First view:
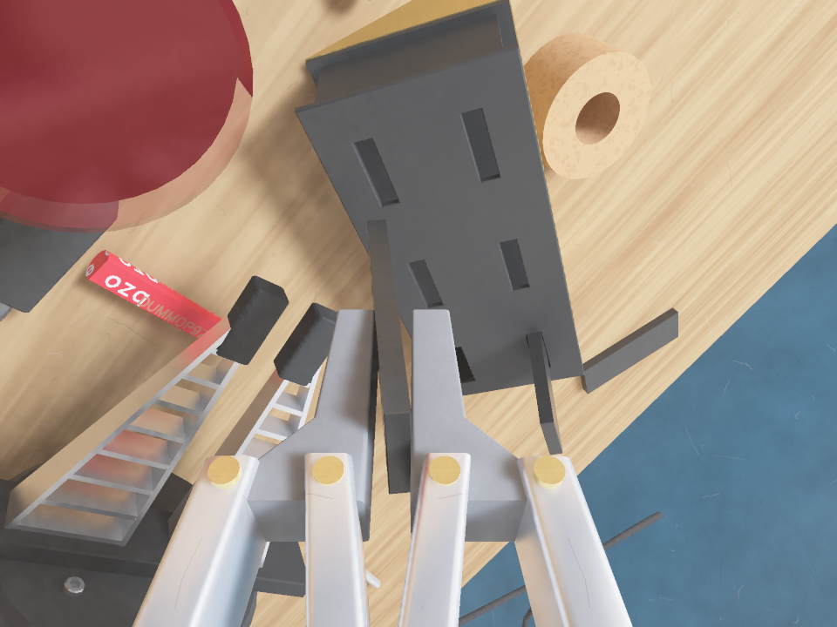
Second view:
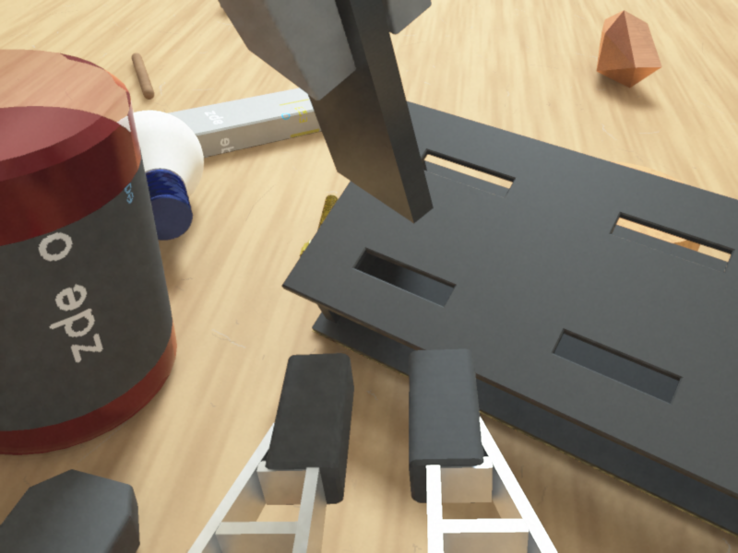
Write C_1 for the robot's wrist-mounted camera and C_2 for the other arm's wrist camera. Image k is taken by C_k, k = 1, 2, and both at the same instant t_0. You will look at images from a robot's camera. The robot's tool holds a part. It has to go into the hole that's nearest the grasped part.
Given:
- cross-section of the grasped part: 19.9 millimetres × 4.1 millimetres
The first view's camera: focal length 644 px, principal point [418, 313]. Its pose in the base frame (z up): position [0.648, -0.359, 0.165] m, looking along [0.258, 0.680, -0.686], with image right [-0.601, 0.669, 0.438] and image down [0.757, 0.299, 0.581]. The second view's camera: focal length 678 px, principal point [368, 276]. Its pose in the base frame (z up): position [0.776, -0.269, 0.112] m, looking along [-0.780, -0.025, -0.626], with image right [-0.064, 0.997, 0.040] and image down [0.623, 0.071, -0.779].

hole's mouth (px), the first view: [377, 174]
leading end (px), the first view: [378, 257]
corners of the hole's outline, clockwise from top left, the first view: [352, 144], [371, 138], [399, 202], [381, 207]
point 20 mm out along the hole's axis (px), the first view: [373, 227]
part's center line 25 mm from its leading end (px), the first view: [386, 328]
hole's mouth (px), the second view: [402, 276]
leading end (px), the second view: [383, 190]
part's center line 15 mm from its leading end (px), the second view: [359, 116]
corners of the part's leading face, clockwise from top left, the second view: [337, 172], [355, 159], [433, 208], [414, 224]
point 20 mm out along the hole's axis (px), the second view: [383, 223]
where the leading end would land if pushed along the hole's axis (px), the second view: [411, 273]
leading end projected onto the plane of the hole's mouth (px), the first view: [383, 177]
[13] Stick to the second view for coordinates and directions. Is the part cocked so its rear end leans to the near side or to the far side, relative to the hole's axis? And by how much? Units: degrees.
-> 11.9 degrees to the far side
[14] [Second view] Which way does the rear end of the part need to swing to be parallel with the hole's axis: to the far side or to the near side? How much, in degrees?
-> 11.9 degrees to the near side
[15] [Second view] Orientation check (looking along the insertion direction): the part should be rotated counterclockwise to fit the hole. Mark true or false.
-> True
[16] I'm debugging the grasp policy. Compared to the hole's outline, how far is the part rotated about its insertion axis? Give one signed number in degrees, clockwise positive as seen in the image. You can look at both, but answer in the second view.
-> 17.3°
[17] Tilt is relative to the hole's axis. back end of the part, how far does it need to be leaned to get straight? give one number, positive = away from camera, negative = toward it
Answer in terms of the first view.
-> +10.8°
